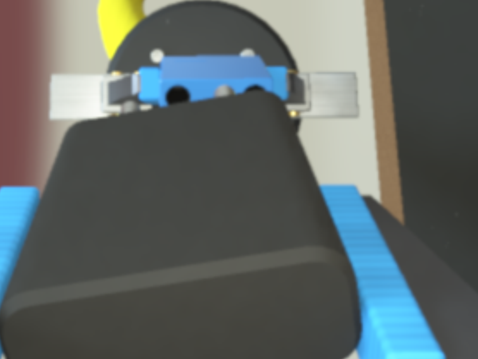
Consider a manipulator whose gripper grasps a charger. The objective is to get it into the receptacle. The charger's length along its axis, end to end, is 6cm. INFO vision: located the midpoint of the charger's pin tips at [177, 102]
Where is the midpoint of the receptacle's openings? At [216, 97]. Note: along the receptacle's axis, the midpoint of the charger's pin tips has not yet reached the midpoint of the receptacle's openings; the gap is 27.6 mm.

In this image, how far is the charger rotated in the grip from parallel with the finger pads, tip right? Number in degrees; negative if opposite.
0

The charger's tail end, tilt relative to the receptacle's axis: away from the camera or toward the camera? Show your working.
If it were straight, the charger would be seen about 18° from end-on
It's seen about 24° from end-on
Its tail end leans 24 - 18 = 6° away from the camera, so its tip points toward the camera
=> away

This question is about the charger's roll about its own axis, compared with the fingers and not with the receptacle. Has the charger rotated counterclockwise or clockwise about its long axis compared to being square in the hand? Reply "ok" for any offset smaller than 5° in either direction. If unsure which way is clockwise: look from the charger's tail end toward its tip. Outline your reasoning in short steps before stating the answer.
Across its tip, its midline runs from [120, 112] to [234, 92]
Square in the fingers, that would run from [119, 102] to [235, 102]
So it's rolled about 10° counterclockwise
=> counterclockwise

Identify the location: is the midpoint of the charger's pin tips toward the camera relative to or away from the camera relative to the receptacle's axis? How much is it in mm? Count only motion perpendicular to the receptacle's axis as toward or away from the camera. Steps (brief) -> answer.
Tip at [177, 102], receptacle at [216, 97]
Gap along the axis ≈ 27.6 mm
Pushed straight in, it lands at [177, 67]
Its miss has a component of 34.0 px toward the camera
Scale that way ≈ 3.94 px/mm
Offset = 34.0 / 3.94 = 8.6 mm
=> 8.6 mm toward

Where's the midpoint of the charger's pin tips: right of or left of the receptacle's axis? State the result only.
left

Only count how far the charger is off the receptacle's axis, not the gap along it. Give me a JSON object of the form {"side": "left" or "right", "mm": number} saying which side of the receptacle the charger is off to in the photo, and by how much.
{"side": "left", "mm": 8.7}

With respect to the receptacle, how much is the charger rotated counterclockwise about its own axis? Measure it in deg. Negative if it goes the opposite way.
10

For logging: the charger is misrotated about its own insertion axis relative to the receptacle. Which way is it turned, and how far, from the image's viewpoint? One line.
counterclockwise 10 degrees
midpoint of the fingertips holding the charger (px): [178, 210]
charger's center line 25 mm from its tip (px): [178, 166]
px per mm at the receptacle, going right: 4.1
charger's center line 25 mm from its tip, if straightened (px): [177, 150]
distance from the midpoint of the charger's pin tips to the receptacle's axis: 12.2 mm
